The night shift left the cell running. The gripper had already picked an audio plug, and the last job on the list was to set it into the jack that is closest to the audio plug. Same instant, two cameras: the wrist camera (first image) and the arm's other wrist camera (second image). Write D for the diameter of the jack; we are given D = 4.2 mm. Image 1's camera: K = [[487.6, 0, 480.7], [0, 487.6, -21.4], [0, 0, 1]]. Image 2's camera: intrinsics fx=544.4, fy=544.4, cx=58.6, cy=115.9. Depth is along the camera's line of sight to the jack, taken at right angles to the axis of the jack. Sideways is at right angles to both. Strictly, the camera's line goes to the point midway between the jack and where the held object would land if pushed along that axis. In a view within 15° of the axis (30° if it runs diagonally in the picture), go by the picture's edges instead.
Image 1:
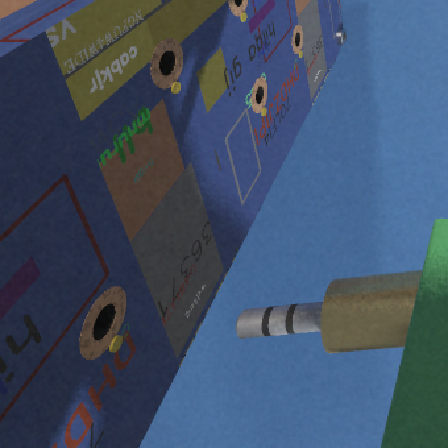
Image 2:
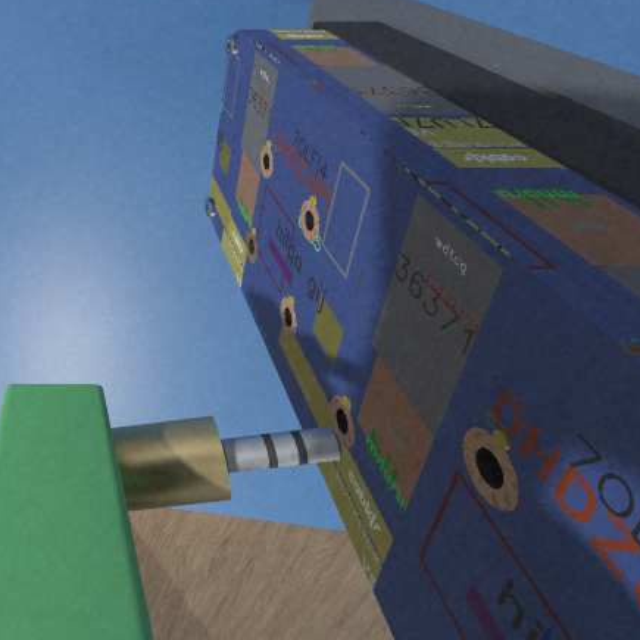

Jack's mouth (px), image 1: [104, 321]
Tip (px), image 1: [240, 323]
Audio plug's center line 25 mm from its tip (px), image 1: [409, 307]
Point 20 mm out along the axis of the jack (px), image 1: [247, 322]
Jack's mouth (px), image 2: [489, 467]
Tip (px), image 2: [337, 442]
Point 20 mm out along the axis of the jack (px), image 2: [321, 466]
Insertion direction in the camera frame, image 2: [1.00, 0.01, 0.00]
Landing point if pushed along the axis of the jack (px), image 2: [487, 443]
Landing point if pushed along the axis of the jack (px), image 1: [115, 322]
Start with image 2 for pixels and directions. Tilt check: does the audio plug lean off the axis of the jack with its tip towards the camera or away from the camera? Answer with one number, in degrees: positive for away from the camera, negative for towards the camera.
-7.9
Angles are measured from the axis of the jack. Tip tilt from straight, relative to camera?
7.9° toward the camera.
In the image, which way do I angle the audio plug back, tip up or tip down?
Tip down
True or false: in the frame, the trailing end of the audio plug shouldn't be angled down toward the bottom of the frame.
True
